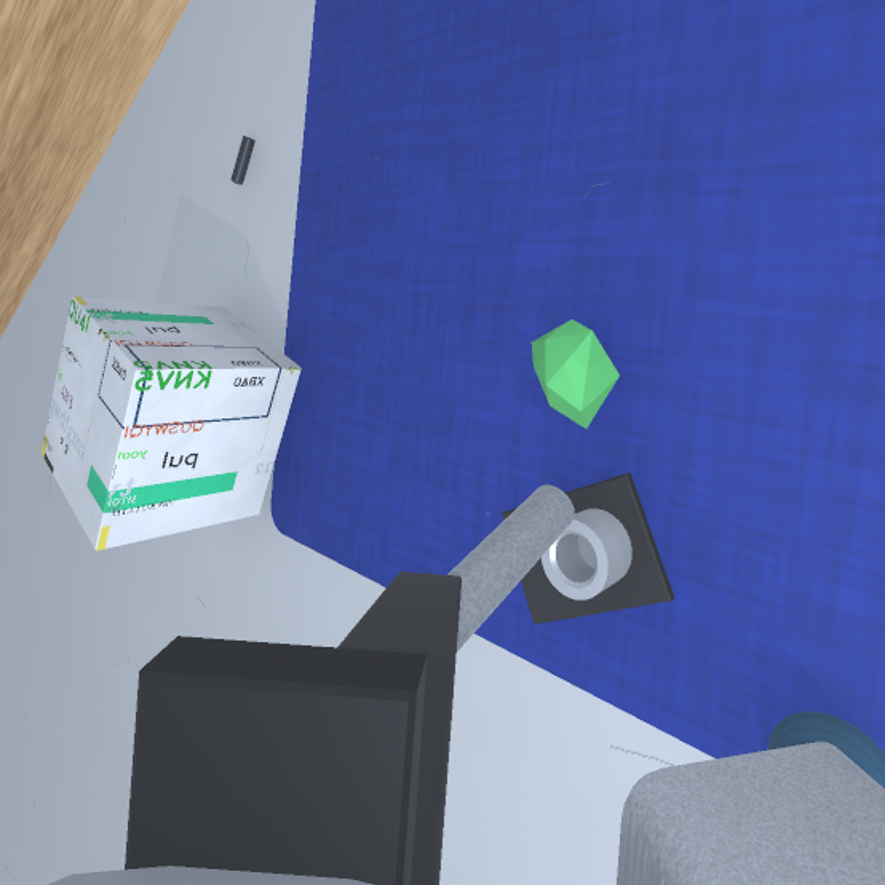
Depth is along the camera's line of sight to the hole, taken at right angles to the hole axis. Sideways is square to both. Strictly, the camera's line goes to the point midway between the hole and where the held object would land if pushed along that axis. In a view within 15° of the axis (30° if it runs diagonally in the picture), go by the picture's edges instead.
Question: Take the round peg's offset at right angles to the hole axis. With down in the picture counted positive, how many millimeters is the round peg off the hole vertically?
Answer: -16.9 mm

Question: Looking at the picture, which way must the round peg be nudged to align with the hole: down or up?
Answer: Down

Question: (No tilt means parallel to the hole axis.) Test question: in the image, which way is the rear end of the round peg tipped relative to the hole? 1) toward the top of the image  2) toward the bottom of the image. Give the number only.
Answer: 2

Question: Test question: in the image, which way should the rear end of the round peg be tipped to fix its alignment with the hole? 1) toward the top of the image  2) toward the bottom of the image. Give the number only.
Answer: 1

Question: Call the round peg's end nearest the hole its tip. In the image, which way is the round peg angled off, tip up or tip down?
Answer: Tip up
